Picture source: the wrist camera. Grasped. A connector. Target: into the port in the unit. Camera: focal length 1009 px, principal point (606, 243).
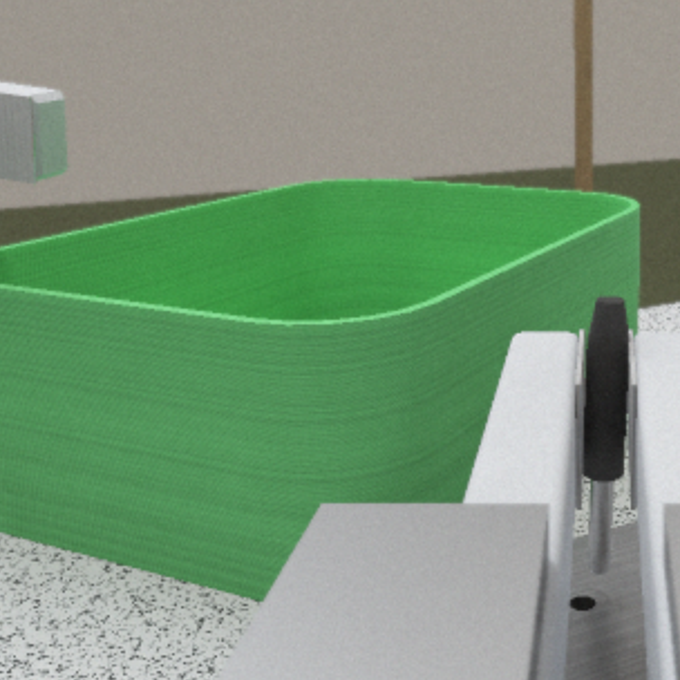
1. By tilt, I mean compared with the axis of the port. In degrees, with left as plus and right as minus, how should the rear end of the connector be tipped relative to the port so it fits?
+2°
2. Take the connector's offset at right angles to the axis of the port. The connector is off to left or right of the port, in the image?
Right
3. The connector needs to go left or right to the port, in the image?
Left
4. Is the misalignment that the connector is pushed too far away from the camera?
Yes
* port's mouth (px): (582, 603)
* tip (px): (598, 570)
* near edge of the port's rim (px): (582, 611)
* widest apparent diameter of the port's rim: 27 px
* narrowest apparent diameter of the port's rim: 15 px
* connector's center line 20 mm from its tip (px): (603, 461)
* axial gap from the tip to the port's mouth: 3.9 mm
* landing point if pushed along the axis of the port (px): (598, 591)
